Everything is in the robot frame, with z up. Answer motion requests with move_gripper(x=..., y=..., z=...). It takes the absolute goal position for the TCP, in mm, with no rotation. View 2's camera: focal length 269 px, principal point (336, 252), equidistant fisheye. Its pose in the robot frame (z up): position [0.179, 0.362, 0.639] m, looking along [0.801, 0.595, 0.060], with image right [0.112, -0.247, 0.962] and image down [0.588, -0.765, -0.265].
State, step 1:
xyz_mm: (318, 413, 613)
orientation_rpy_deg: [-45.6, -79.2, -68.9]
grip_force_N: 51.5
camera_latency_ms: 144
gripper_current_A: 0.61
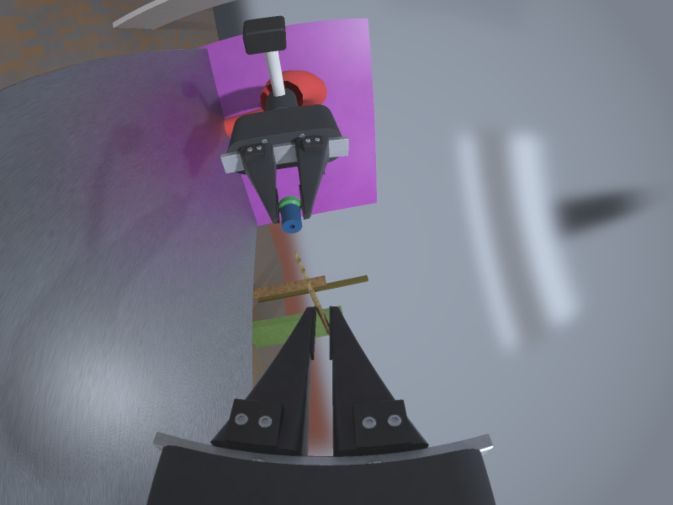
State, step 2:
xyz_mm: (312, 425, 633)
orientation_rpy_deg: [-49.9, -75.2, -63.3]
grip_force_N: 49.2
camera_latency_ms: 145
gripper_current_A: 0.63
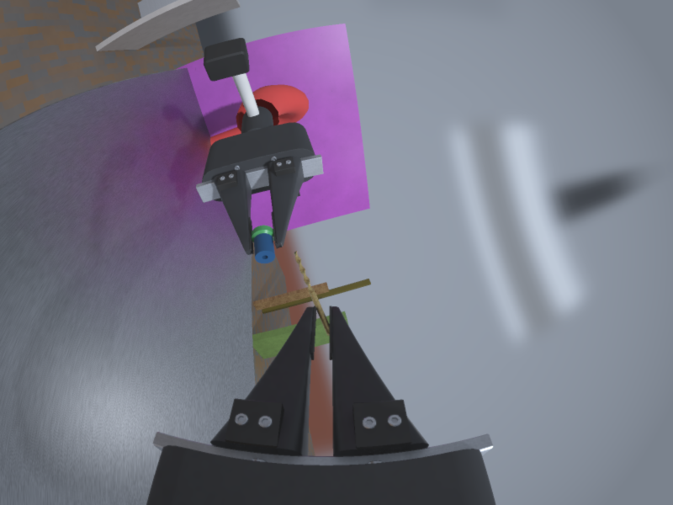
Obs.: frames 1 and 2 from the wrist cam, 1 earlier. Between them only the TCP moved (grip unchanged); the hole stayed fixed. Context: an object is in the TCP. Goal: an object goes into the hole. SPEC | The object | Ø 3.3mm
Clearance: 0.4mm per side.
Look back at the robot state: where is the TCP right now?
(312, 425, 633)
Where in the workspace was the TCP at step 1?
(318, 413, 613)
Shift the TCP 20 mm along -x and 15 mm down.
move_gripper(x=292, y=425, z=618)
